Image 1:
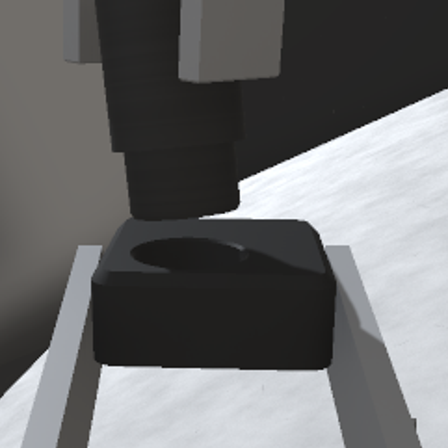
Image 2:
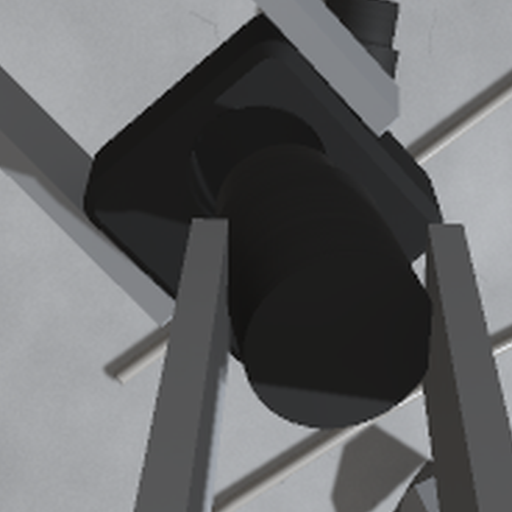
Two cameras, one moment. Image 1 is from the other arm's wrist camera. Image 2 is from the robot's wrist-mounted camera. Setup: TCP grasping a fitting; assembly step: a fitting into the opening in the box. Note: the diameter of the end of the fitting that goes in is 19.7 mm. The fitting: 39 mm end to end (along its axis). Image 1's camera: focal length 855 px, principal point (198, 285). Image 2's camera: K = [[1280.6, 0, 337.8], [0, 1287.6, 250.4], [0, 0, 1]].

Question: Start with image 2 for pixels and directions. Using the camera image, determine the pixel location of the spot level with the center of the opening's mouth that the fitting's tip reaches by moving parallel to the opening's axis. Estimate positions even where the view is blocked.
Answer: (281, 187)
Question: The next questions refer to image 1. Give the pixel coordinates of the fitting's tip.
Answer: (185, 212)
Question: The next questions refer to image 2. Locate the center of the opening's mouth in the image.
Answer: (257, 170)
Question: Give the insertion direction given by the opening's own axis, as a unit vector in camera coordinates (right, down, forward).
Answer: [-0.07, -0.45, 0.89]
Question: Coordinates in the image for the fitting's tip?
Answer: (282, 204)
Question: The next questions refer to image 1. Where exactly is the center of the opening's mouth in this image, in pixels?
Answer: (189, 252)
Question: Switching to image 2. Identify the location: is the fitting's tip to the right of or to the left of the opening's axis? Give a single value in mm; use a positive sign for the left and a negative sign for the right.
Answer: -3.4
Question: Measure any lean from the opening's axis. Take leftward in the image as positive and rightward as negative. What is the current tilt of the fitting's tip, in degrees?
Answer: 8.7°
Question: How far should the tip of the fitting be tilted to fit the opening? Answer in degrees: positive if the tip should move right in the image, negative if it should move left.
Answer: +8.7°
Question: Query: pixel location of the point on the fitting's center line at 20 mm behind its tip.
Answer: (309, 269)
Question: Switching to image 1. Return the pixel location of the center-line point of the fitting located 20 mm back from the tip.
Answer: (174, 98)
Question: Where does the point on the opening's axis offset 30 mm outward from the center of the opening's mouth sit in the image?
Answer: (190, 77)
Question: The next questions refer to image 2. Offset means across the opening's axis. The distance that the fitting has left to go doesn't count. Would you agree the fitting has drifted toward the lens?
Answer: No
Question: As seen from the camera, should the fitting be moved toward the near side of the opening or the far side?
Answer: near
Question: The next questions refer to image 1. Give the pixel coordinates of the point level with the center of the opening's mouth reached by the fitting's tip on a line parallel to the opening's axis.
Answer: (185, 245)
